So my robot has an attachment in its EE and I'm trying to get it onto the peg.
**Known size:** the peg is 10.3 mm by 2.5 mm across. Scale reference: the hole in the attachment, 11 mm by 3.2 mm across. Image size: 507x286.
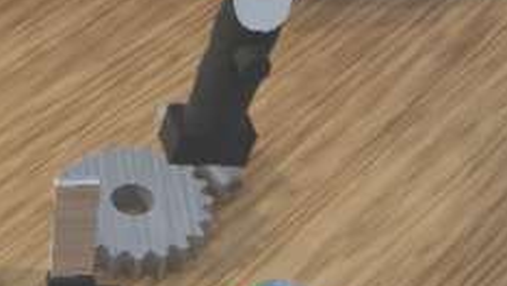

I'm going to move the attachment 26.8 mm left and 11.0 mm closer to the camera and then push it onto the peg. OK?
No. Tilt the attachment's tail end 8.6 deg left and 4.1 deg closer to the camera, pivoting on its bottom. Turn it 4.4 deg clockwise, as seen from its tail end. Then make that move, and push it straight on.
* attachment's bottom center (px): [201, 150]
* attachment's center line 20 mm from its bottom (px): [227, 79]
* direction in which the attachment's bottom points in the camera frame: [-0.19, 0.64, 0.74]
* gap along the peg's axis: 2.6 mm
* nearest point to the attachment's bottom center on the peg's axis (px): [78, 170]
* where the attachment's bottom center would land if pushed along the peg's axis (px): [199, 159]
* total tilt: 9.5 deg
